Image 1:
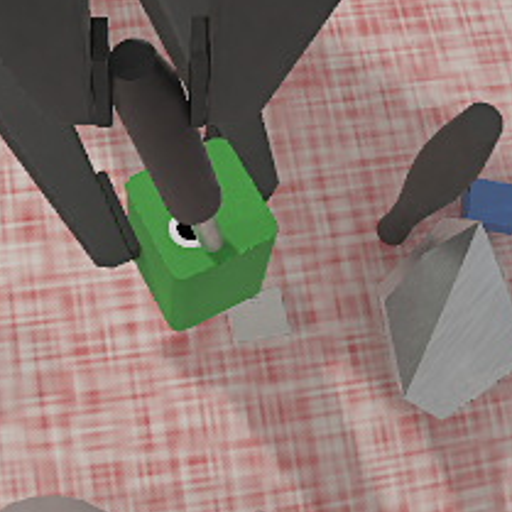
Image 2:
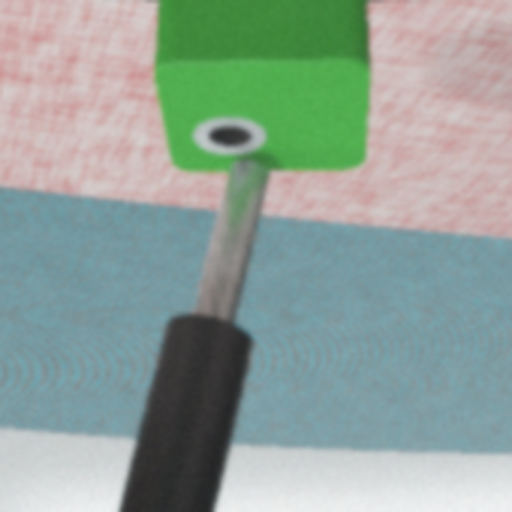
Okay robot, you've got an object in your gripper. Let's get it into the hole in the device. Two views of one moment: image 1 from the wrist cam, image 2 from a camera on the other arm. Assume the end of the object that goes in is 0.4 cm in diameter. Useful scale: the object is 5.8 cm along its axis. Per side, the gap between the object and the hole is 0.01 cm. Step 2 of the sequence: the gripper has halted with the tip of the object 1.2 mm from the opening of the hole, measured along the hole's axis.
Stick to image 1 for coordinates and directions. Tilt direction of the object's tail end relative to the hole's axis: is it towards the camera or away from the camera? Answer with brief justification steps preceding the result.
Tip at (212, 241)
50 mm back along its center line: (146, 92)
If it were straight, that would be at (234, 77)
The difference has a component of 18.9 px towards the camera
At about 7.58 px/mm, that's 18.9 / 7.58 = 2.5 mm
Its tail end leans asin(2.5 / 50) = 3° that way, so its tip points away from the camera
Answer: Towards

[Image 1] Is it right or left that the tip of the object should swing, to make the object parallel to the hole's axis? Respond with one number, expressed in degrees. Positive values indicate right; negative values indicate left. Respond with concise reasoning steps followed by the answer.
Tip at (212, 241)
50 mm back along its center line: (146, 92)
If it were straight, that would be at (234, 77)
The difference has a component of 85.5 px left
At about 8.78 px/mm, that's 85.5 / 8.78 = 9.7 mm
Its tail end leans asin(9.7 / 50) = 11° that way, so its tip points right
Answer: -11

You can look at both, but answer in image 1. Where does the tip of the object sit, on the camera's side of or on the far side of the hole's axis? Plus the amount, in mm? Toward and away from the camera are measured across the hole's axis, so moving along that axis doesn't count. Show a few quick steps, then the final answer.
Image 1: tip at (212, 241), hole at (190, 228)
Image 2: tip at (251, 166), hole at (230, 136)
Let g be the gap along the axis, d the offset away from image 1's camera, and s the offset to the right in image 1
s ≈ 3.7 mm
In image 1 it looks -1.8 mm out along the axis: 0.38 g + 0.92 d - 0.03 s = -1.8
In image 2 it looks 2.9 mm out along the axis: 0.87 g - 0.43 d + 0.25 s = 2.9
Solving: g = 1.1 mm, d = -2.3 mm
Answer: 2.3 mm to the camera's side

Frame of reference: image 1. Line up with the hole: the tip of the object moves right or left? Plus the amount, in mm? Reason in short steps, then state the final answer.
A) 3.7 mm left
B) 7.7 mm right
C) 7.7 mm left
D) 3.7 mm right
Tip at (212, 241), hole at (190, 228)
Gap along the axis ≈ 1.2 mm
Pushed straight in, it lands at (211, 243)
Its miss has a component of 23.5 px right
Scale that way ≈ 6.32 px/mm
Offset = 23.5 / 6.32 = 3.7 mm
Answer: A
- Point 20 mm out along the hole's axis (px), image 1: (194, 174)
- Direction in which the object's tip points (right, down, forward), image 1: [0.23, 0.41, 0.88]
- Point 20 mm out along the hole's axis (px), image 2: (225, 336)
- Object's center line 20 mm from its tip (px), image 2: (205, 354)
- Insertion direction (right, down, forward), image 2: [0.01, -0.84, 0.55]
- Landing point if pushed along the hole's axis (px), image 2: (251, 156)
